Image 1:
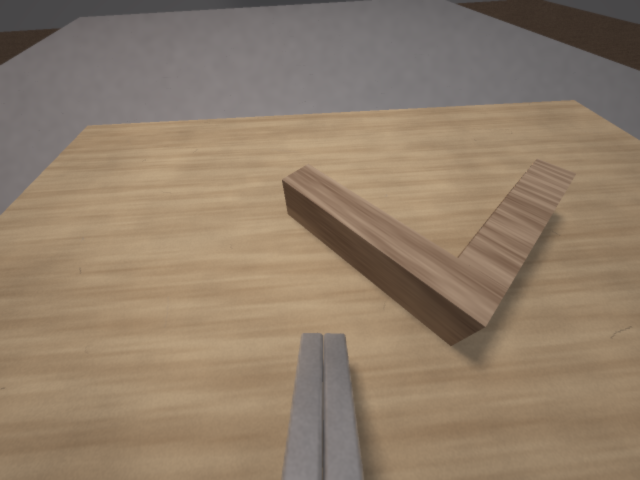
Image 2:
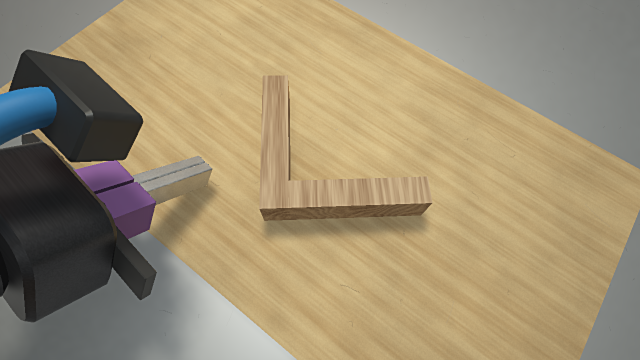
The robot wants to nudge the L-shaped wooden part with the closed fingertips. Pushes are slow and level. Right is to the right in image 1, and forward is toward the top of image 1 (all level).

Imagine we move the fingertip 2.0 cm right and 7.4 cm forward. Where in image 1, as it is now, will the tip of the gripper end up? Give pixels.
(359, 199)

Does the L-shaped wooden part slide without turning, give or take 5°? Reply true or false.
false
